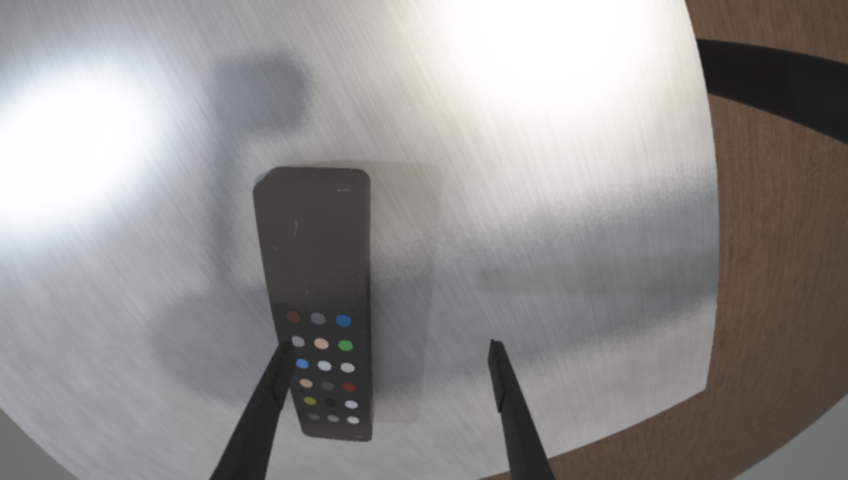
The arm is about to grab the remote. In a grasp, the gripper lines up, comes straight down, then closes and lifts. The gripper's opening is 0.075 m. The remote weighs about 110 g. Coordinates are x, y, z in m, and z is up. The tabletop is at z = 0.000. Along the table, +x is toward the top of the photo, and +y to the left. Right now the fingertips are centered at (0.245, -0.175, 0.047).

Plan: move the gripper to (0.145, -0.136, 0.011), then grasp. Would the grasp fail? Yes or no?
No

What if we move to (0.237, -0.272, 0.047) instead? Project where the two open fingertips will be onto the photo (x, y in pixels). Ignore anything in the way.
(538, 360) and (682, 342)
